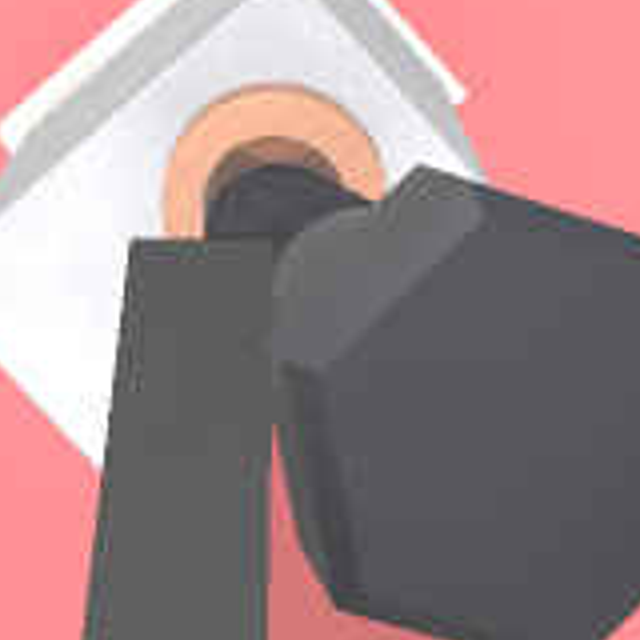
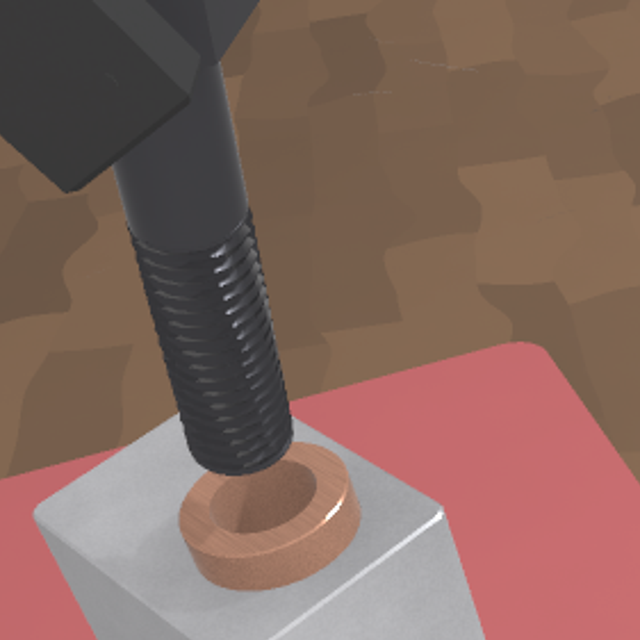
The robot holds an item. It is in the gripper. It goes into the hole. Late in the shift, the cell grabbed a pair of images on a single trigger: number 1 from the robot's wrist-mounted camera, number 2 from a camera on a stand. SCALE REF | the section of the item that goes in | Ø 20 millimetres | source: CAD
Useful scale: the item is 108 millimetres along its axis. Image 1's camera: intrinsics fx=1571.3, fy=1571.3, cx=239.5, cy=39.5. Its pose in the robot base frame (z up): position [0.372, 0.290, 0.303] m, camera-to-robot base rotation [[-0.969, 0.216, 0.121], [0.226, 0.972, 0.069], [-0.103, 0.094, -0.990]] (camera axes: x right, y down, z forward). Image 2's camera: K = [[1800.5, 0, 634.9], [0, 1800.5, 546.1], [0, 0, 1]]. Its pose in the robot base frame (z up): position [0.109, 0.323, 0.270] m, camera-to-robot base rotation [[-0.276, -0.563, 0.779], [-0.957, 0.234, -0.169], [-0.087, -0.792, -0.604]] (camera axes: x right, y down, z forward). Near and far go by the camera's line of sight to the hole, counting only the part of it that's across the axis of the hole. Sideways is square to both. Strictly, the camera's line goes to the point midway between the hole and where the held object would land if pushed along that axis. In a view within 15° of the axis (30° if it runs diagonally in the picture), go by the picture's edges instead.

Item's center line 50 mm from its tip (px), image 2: (192, 231)
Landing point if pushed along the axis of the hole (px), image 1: (274, 203)
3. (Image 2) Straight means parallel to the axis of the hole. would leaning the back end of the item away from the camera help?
yes
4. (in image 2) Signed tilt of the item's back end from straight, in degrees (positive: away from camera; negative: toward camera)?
-12°
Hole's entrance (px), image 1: (274, 205)
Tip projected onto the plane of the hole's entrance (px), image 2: (264, 495)
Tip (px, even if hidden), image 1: (273, 232)
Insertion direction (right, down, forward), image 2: [0.17, 0.73, 0.66]
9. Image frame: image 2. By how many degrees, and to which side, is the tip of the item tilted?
6° to the left
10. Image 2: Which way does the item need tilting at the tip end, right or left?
Right
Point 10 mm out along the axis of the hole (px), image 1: (274, 226)
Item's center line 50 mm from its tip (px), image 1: (351, 294)
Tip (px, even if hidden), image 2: (241, 438)
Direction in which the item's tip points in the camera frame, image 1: [-0.14, -0.01, 0.99]
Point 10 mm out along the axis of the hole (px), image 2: (246, 455)
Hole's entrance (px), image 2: (262, 496)
